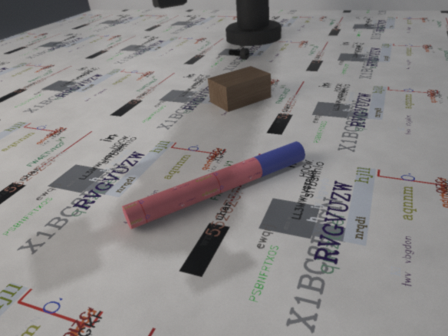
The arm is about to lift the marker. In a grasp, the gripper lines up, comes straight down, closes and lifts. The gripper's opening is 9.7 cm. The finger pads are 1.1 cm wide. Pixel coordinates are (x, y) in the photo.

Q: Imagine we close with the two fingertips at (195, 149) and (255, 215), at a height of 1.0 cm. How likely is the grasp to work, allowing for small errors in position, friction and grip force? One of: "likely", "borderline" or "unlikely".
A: borderline
